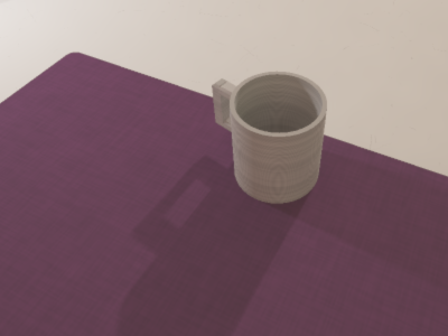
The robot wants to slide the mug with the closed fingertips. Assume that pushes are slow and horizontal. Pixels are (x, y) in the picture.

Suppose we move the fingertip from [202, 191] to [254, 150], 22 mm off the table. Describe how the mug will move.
It slides, and turns clockwise by about 10° (seen from above).
